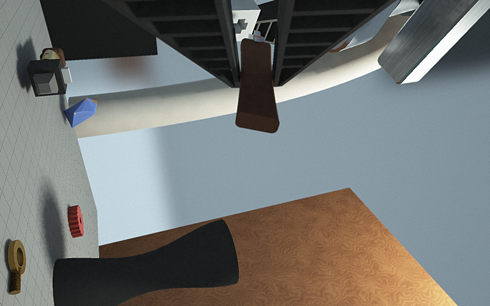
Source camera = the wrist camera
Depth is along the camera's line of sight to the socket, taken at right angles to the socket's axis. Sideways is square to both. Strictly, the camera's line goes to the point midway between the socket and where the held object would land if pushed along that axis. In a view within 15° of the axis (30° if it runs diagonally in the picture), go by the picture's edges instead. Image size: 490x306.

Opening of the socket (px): [239, 26]
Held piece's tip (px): [255, 38]
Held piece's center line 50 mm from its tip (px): [256, 91]
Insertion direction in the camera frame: [-0.45, -0.80, 0.40]
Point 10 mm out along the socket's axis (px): [249, 40]
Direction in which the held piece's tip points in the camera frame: [0.02, -0.64, 0.77]
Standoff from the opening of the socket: 7 mm
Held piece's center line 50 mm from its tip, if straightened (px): [312, 119]
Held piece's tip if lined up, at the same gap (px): [246, 36]
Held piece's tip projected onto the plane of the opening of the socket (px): [248, 28]

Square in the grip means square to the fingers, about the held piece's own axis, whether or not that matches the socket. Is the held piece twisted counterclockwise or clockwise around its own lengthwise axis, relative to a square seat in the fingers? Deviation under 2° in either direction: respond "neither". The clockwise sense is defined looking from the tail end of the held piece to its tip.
Clockwise

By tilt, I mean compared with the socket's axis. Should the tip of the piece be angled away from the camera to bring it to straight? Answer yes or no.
no

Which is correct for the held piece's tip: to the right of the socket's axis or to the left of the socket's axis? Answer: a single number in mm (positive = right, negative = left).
3

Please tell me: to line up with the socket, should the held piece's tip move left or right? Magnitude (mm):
Left, 3 mm

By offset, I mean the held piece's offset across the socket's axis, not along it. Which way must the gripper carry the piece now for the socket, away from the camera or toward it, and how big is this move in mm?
Toward the camera, 5 mm.

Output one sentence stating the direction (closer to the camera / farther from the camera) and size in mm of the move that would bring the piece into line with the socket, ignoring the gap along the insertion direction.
Move it 5 mm closer to the camera.
